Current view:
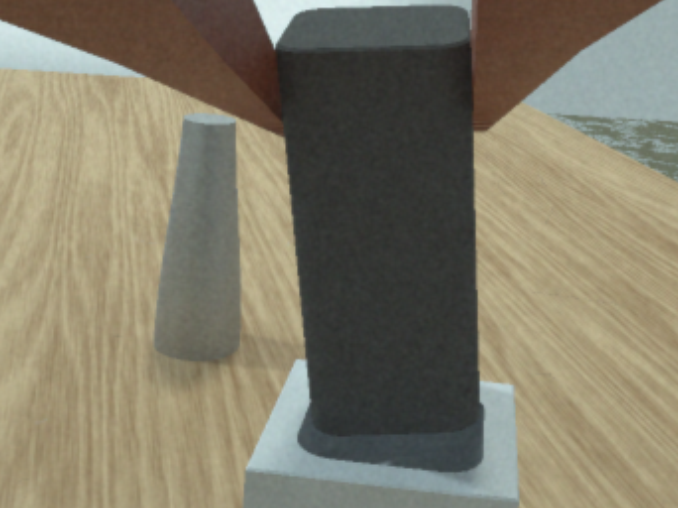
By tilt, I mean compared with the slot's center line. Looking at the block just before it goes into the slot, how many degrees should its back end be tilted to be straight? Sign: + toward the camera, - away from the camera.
-8°

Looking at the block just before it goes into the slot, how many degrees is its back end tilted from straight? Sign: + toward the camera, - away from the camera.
+8°

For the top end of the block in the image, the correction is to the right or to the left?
right

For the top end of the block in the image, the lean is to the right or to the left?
left

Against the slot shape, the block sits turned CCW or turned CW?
CCW

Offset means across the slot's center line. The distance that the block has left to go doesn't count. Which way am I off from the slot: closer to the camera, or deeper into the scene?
Deeper into the scene.

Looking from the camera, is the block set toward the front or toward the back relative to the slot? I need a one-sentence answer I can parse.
It is set toward the back.

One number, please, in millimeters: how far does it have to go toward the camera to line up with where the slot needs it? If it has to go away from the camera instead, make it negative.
+5.7 mm
